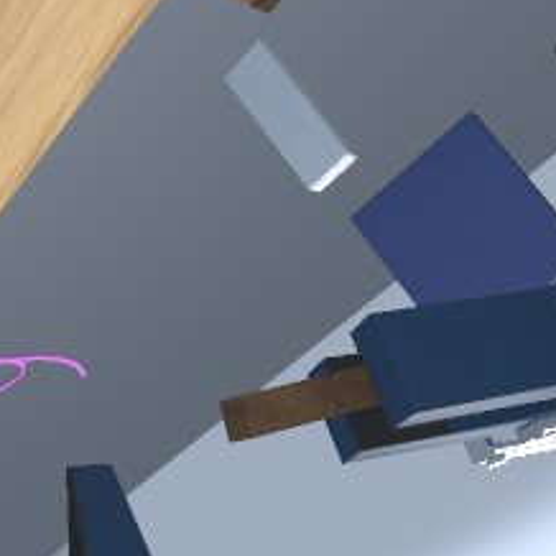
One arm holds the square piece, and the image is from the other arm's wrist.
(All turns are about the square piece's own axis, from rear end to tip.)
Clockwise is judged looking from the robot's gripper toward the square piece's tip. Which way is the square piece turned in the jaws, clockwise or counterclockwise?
counterclockwise

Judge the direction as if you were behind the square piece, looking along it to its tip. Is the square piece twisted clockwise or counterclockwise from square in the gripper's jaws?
counterclockwise

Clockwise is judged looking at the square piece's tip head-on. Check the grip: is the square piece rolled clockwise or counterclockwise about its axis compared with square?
clockwise
